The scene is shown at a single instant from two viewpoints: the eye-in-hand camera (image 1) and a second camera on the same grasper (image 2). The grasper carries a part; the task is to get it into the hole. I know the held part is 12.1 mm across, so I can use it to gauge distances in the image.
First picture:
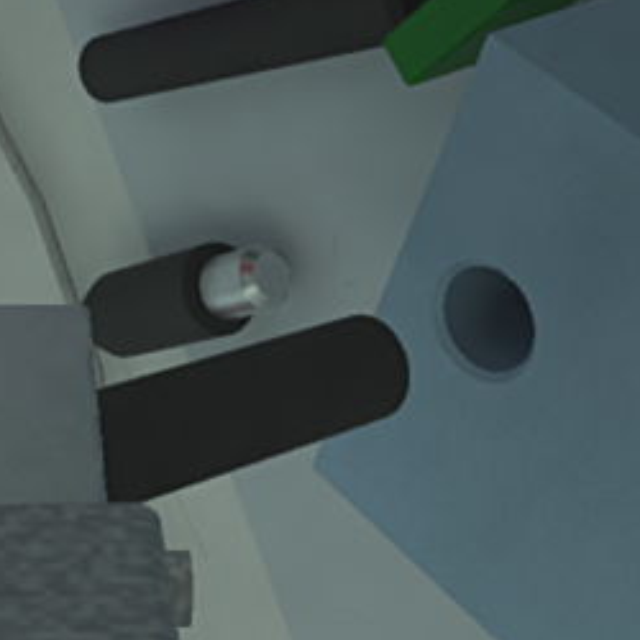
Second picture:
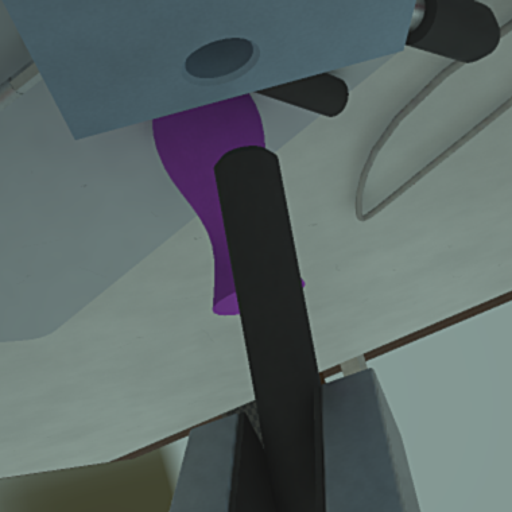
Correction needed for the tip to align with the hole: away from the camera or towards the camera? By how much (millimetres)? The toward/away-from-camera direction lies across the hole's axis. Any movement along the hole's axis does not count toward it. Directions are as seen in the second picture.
0 mm
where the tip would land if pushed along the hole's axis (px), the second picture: (216, 64)
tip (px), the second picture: (244, 156)
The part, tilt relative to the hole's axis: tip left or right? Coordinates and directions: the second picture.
right
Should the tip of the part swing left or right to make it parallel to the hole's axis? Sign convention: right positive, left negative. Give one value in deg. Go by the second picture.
-6.6
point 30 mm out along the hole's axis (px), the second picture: (267, 210)
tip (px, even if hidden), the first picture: (375, 364)
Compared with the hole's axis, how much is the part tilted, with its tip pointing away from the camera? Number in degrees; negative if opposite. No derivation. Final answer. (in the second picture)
-1.0
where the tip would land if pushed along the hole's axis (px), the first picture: (483, 315)
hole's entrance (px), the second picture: (220, 62)
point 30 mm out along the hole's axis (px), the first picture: (304, 404)
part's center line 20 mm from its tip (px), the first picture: (250, 404)
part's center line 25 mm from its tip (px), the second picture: (268, 287)
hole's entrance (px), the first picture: (482, 322)
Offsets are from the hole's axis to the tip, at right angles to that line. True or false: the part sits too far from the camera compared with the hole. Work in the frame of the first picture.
False
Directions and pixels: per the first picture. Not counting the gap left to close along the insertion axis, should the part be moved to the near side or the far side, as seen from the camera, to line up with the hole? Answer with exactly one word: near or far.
far
